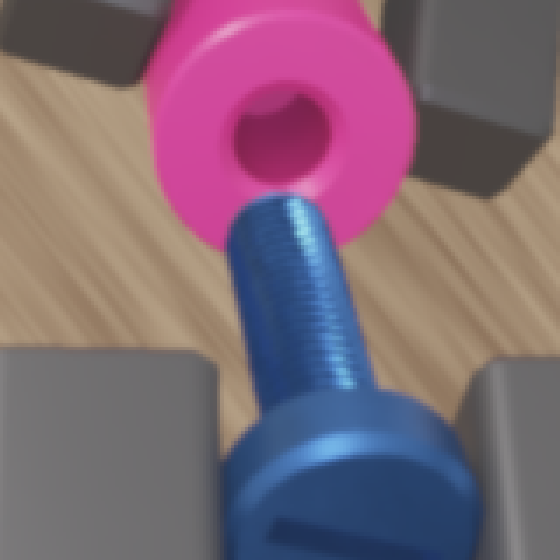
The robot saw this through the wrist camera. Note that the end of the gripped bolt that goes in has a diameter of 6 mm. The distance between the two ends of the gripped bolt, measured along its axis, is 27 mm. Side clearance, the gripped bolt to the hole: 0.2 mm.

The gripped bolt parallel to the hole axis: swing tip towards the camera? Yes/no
No
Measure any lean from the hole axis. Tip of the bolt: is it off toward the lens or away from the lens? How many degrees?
Toward the lens, 8°
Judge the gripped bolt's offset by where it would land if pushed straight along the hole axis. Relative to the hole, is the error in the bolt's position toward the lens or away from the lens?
Toward the lens
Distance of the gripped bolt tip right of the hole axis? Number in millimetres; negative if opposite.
-2
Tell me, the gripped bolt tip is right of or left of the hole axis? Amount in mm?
2 mm left
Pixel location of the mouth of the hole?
x=284, y=144
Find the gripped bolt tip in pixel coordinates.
x=277, y=236
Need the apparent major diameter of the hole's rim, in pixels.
102
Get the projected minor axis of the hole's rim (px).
94
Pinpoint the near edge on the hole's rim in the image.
x=270, y=98
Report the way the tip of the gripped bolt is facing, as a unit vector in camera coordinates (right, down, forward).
[-0.03, -0.63, 0.77]
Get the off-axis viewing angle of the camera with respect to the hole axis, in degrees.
20
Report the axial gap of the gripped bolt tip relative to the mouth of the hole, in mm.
18
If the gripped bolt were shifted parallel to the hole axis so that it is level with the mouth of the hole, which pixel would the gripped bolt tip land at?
x=248, y=132
